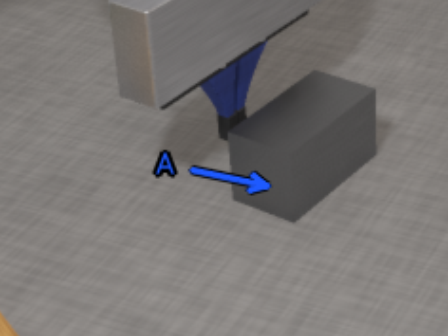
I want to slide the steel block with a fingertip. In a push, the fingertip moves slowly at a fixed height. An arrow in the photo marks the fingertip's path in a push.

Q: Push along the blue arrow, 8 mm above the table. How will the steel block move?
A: It slides, and turns counterclockwise by about 20° (seen from above).
